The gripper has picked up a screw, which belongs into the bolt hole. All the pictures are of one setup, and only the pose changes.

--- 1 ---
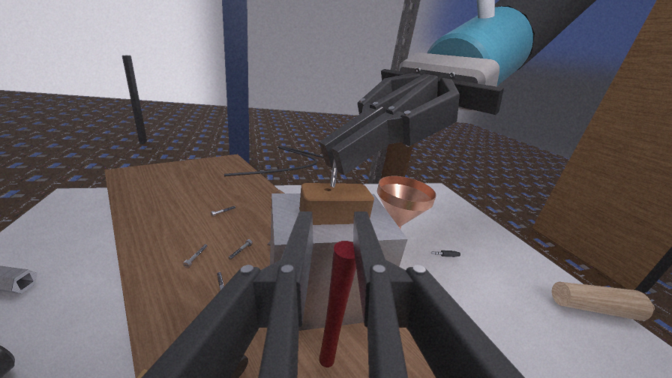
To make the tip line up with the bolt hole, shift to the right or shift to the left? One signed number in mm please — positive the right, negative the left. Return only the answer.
-3.6

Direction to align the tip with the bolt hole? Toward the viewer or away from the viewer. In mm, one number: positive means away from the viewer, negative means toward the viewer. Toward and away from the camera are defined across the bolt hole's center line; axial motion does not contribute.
-6.2

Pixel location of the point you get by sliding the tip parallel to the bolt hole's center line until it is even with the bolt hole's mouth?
(332, 186)

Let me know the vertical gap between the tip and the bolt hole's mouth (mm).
0.2

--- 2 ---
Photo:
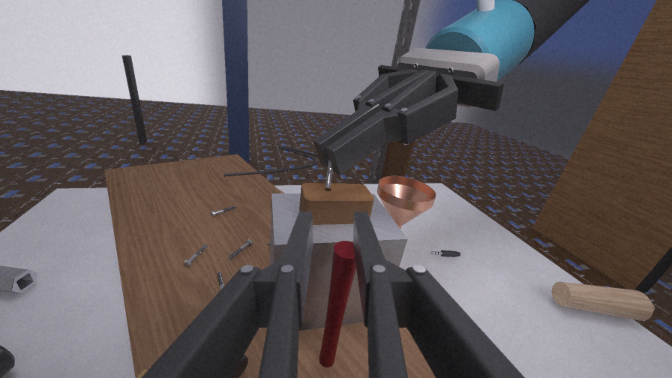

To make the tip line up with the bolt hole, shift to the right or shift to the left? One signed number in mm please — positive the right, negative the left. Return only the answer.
0.0

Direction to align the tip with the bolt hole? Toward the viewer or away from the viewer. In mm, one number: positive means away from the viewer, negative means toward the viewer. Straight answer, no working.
0.0

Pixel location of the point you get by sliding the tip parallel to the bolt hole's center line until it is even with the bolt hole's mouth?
(327, 189)

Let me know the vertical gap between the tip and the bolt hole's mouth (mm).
1.7

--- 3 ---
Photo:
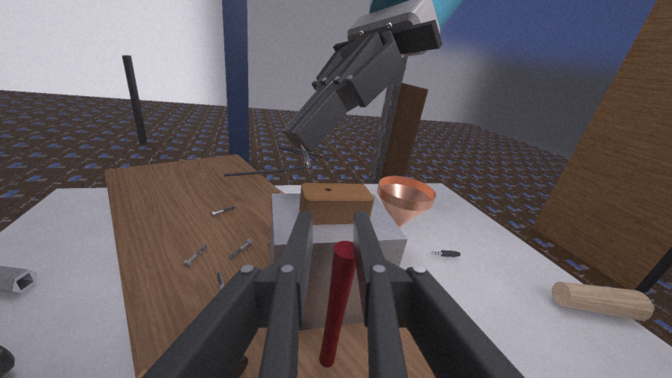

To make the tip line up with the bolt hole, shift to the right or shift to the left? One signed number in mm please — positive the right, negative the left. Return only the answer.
17.4

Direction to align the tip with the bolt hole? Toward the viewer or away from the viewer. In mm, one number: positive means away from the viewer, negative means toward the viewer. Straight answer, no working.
-29.5

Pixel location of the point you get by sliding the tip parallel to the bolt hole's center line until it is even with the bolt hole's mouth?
(308, 171)

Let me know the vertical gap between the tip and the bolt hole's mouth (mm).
4.9

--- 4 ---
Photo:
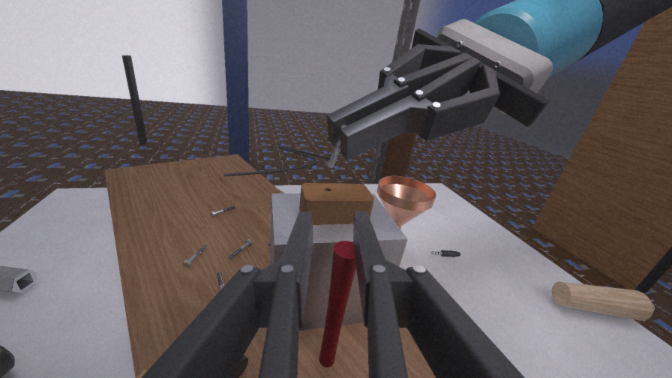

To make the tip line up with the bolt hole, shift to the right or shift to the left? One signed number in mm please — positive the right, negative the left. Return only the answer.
0.4

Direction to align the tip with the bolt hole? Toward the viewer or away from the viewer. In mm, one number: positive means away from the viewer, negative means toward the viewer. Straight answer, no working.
9.1

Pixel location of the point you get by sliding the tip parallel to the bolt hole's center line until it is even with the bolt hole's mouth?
(326, 194)

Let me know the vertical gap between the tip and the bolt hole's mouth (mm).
22.6

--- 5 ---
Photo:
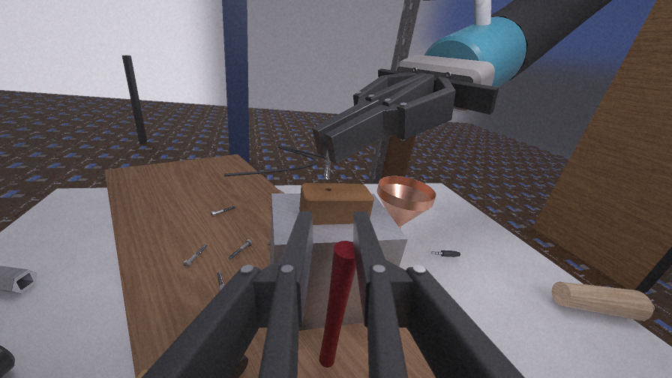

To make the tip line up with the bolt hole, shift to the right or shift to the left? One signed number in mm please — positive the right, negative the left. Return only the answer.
1.9

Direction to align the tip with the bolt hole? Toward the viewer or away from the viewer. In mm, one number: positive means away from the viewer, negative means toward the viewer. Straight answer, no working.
1.7

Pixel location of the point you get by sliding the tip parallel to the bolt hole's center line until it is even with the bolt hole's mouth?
(325, 189)

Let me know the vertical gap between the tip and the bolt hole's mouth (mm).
9.4

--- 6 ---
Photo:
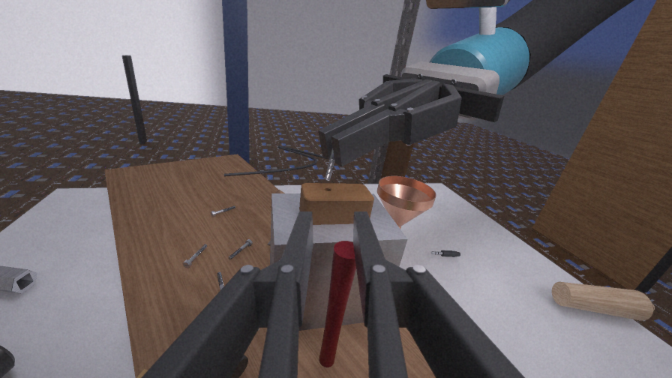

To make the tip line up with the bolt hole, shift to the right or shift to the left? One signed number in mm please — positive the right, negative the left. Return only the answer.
1.1

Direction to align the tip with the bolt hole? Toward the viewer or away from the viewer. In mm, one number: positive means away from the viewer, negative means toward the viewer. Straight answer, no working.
0.4

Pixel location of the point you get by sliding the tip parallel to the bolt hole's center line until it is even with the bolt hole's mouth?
(326, 189)

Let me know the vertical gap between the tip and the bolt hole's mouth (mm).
8.2

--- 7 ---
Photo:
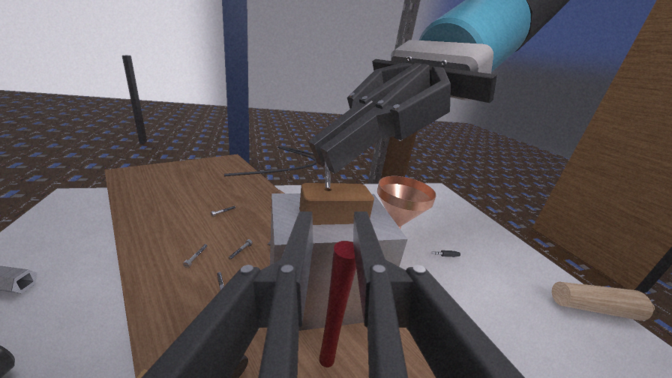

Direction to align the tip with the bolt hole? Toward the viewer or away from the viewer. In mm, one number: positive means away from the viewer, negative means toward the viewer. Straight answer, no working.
-1.2

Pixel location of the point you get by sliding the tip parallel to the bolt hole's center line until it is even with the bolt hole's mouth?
(327, 188)

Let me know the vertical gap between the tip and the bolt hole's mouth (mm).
1.0

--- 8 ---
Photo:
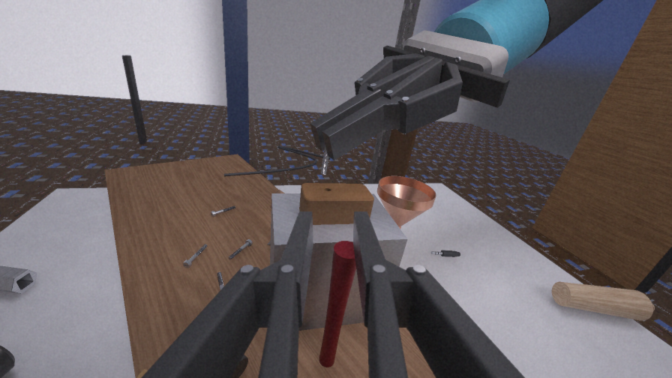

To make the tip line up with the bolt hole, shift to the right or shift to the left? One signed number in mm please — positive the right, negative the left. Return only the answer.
4.6

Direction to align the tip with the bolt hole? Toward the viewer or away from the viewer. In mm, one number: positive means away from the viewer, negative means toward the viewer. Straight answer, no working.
-0.2

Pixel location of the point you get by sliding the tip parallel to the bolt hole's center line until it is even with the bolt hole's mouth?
(321, 188)

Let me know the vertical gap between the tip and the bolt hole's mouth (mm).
12.6
